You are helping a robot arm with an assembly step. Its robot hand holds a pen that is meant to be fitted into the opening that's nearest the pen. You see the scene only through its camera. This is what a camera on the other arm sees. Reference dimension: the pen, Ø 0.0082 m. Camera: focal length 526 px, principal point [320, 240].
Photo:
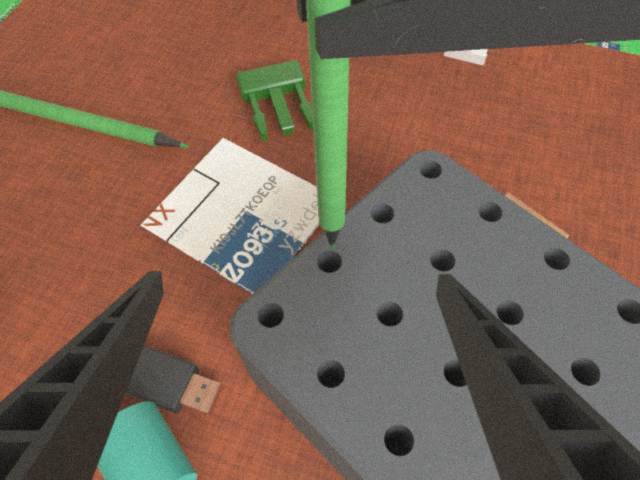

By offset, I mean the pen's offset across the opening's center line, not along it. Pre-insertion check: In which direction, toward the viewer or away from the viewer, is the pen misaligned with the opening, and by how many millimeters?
Away from the viewer, 3.6 mm
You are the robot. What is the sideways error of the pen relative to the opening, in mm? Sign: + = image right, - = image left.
+1.0 mm
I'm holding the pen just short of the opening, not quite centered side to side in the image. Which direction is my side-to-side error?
Rightward.
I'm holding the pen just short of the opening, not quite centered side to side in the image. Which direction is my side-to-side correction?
Leftward.
